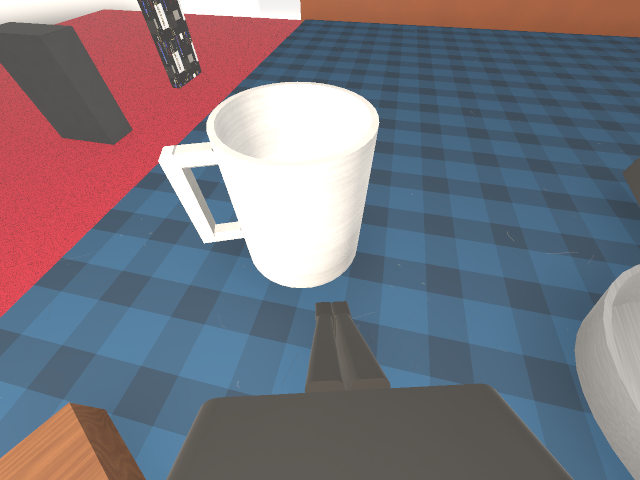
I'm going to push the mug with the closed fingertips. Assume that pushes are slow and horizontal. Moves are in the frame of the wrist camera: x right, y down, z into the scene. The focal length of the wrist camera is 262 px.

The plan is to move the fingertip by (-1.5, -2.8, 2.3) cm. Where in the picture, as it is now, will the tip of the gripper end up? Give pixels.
(309, 265)

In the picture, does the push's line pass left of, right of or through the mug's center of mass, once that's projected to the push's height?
Through it

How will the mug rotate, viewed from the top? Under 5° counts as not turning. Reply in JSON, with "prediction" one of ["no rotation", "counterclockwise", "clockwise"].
{"prediction": "no rotation"}
